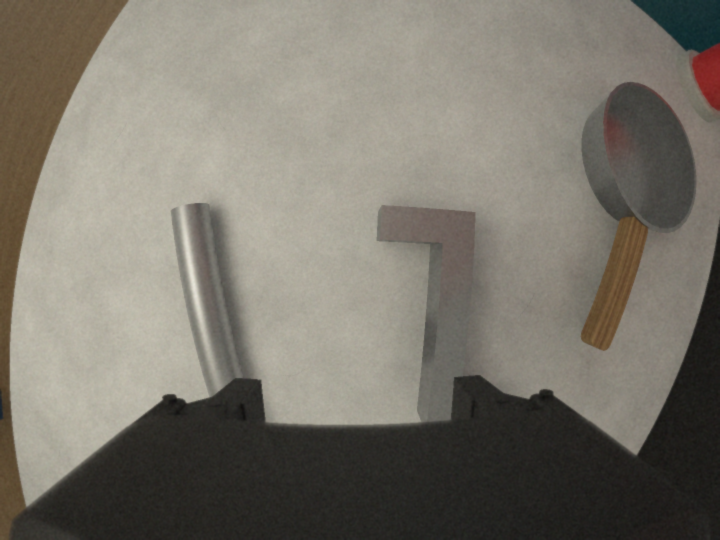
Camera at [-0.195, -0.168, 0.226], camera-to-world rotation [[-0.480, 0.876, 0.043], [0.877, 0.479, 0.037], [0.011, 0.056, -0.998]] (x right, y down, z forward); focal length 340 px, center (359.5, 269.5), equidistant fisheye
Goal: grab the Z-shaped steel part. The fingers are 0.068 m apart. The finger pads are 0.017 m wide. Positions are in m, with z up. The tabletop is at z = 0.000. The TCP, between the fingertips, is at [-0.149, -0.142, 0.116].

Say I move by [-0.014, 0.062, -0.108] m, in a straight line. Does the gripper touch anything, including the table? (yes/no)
no

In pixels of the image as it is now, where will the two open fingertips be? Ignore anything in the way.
[397, 357] and [491, 351]

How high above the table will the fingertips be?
0.008 m

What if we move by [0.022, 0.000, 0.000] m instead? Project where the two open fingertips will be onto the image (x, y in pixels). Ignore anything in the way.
[242, 441] and [421, 444]

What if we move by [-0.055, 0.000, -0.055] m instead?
[341, 261] and [476, 260]

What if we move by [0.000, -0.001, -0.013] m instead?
[269, 386] and [441, 384]

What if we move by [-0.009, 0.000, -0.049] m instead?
[296, 344] and [434, 342]
